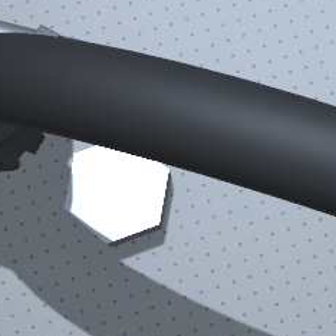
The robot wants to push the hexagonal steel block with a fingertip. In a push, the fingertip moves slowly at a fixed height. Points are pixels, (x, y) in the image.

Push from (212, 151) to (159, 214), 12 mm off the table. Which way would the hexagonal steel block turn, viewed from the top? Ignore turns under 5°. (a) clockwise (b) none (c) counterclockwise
a
